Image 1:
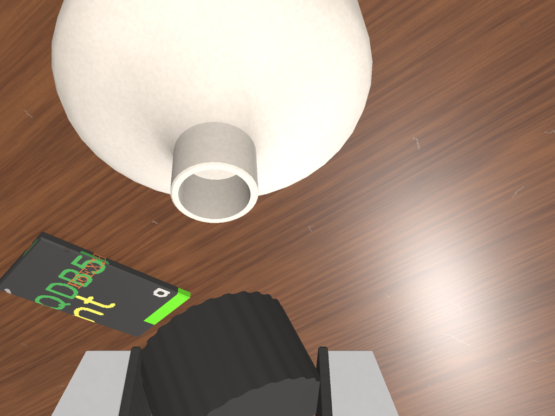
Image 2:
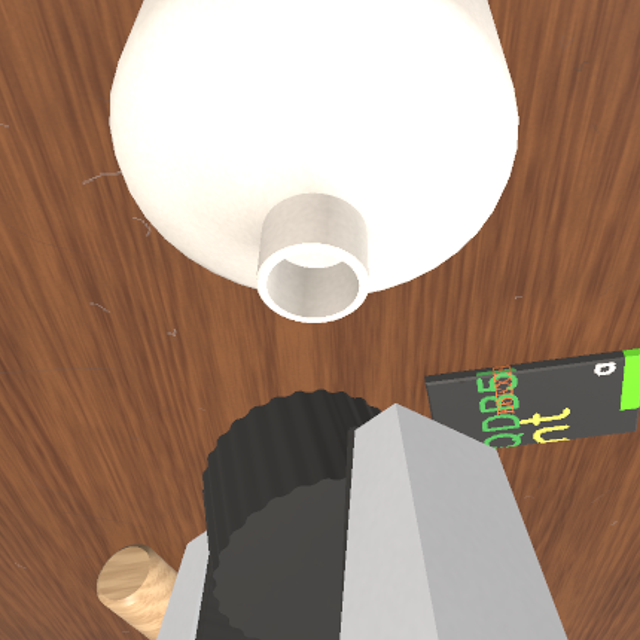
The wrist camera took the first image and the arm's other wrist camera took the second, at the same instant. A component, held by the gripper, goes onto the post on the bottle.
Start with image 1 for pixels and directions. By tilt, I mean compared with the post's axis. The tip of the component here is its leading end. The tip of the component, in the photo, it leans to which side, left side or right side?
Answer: left
